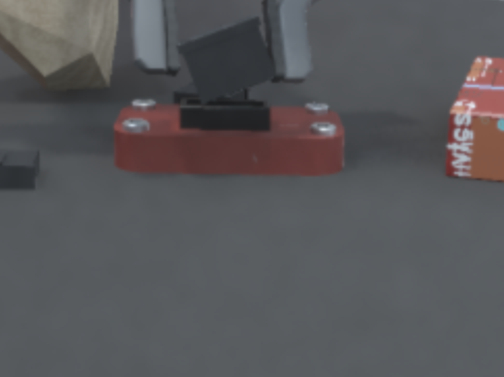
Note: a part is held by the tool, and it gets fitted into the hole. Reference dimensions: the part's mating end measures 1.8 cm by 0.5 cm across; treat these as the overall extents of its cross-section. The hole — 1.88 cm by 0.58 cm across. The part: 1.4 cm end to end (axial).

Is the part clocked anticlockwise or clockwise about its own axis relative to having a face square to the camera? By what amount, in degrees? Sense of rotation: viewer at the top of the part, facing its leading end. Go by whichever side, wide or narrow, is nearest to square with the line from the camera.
1° anticlockwise
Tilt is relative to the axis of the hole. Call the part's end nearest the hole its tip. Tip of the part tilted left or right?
Right
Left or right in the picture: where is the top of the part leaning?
Left
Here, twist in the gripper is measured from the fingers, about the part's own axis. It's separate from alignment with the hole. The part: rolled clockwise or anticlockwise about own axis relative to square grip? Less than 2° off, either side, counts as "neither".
clockwise
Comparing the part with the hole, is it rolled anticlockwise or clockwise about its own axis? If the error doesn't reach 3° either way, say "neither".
anticlockwise
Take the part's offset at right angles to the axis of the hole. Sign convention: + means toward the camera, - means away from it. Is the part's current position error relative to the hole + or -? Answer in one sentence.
The error is +.
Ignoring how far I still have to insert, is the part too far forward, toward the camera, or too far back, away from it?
It's too far forward.
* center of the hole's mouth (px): (225, 102)
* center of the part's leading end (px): (238, 89)
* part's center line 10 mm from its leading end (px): (223, 48)
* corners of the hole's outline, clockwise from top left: (187, 99), (263, 101), (264, 106), (186, 104)
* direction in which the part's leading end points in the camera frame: [0.32, 0.91, 0.26]
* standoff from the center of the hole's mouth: 6.8 mm
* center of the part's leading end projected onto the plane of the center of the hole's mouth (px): (238, 118)
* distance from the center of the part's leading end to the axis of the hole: 15.7 mm
